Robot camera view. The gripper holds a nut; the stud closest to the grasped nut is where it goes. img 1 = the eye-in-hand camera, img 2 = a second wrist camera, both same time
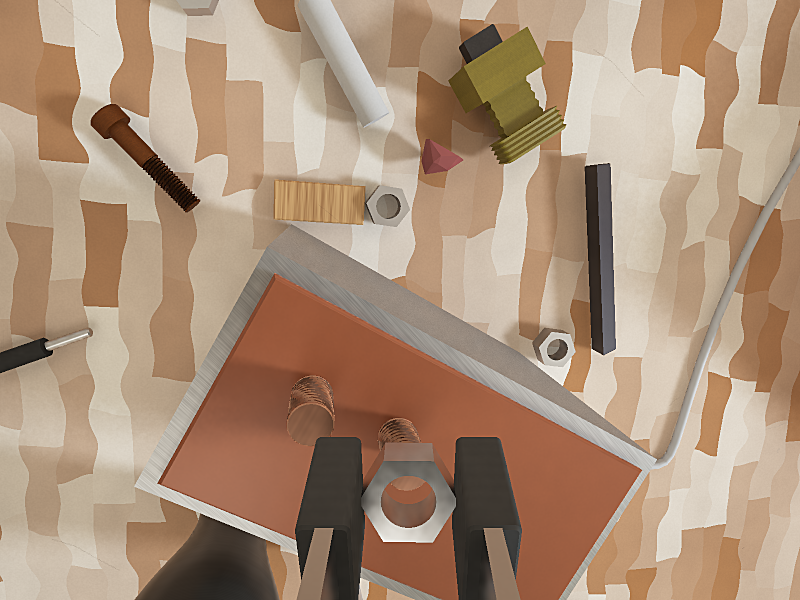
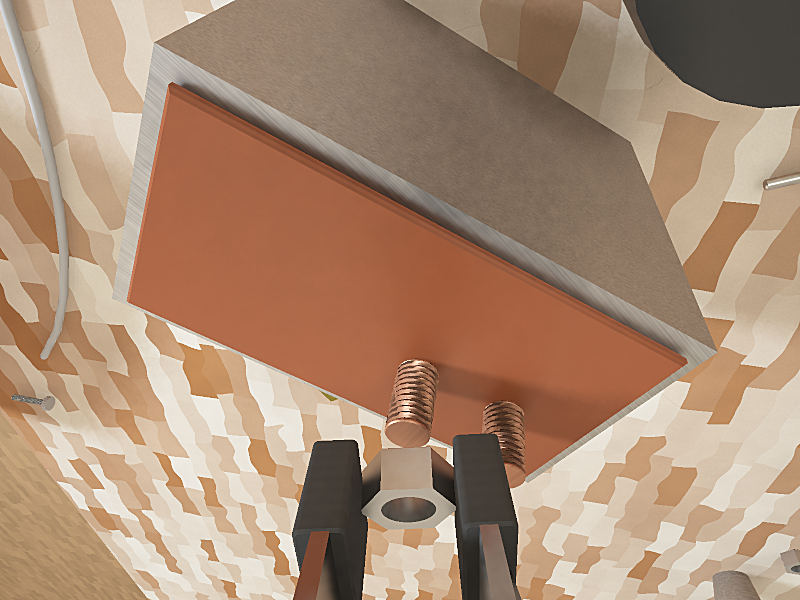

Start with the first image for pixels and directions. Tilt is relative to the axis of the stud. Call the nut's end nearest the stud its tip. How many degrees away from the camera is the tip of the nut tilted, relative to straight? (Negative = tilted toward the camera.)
6°

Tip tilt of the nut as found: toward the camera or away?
As found, the tip is tilted 6° away from the camera.

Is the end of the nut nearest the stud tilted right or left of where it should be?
right

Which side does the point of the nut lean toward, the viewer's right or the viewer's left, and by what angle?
The viewer's right, 8°

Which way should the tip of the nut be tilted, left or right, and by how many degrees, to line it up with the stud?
Left, 8 degrees

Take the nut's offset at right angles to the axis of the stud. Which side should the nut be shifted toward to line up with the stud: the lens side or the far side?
the far side

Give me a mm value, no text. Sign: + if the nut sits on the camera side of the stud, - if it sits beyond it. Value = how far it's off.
2

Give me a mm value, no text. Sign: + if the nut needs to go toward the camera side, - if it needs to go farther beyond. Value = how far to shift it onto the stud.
-2
